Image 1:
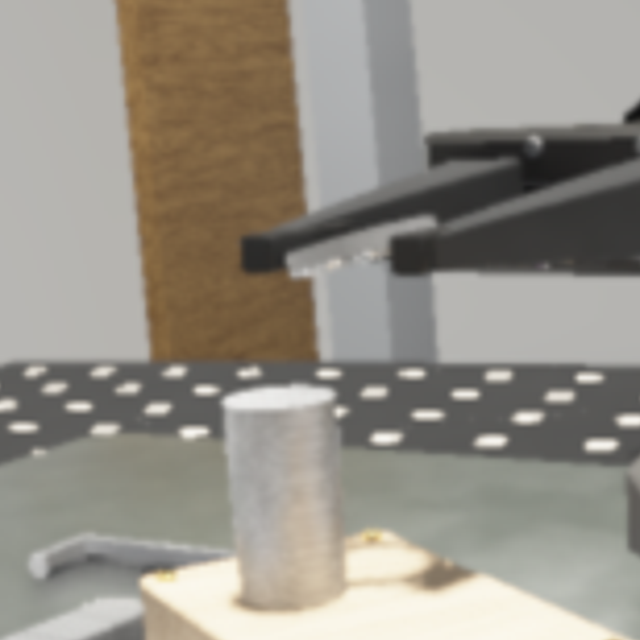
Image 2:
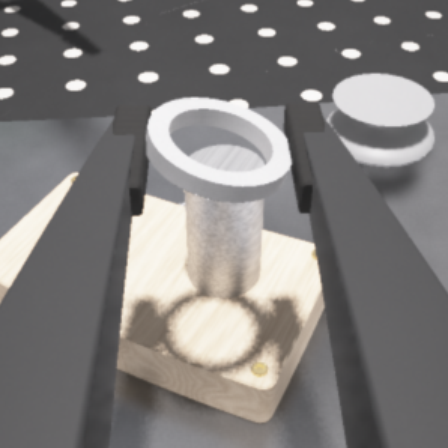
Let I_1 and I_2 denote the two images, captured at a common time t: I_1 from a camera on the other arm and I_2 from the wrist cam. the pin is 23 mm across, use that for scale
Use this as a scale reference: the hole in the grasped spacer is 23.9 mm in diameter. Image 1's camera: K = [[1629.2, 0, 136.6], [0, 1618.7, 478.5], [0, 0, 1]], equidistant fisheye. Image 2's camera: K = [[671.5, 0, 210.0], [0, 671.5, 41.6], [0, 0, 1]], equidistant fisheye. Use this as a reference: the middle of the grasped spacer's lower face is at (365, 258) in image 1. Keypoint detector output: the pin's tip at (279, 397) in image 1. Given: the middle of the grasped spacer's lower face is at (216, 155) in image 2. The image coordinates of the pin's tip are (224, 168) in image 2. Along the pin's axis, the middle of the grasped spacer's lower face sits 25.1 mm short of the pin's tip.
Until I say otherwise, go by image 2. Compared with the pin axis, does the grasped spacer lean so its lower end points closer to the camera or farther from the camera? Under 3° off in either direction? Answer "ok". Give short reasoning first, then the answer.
Lower end at (216, 155)
10 mm back along its center line: (227, 119)
If it were straight, that would be at (215, 118)
The difference has a component of 0.1 px farther from the camera
At about 2.47 px/mm, that's 0.1 / 2.47 = 0.0 mm
Its top leans asin(0.0 / 10) = 0° that way
So: ok

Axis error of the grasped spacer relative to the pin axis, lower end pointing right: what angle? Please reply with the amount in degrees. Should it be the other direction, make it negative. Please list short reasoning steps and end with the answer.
Lower end at (216, 155)
10 mm back along its center line: (227, 119)
If it were straight, that would be at (215, 118)
The difference has a component of 11.2 px right
At about 4.62 px/mm, that's 11.2 / 4.62 = 2.4 mm
Its top leans asin(2.4 / 10) = 14° that way, so its lower end points left
So: -14

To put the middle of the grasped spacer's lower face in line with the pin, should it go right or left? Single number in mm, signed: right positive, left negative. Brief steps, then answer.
Lower end at (216, 155), pin at (224, 168)
Gap along the axis ≈ 25.1 mm
Pushed straight on, it lands at (216, 238)
Its miss has a component of 7.9 px left
Scale that way ≈ 3.81 px/mm
Offset = 7.9 / 3.81 = 2.1 mm
So: +2.1

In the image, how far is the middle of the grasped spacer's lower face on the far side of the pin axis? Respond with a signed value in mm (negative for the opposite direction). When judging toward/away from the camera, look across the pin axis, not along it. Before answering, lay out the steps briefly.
Image 2: lower end at (216, 155), pin at (224, 168)
Image 1: lower end at (365, 258), pin at (279, 397)
Let g be the gap along the axis, d the offset away from image 2's camera, and s the offset to the right in image 2
s ≈ -2.1 mm
In image 2 it looks 2.8 mm out along the axis: 0.8 g + 0.6 d = 2.8
In image 1 it looks 28.4 mm out along the axis: 0.98 g - 0.14 d + 0.12 s = 28.4
Solving: g = 25.1 mm, d = -28.8 mm
So: -28.8
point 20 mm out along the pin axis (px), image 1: (271, 301)
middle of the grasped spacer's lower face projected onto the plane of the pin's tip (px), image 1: (374, 372)

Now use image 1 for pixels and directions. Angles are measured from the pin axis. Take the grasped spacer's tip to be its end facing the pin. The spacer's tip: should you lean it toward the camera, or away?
away
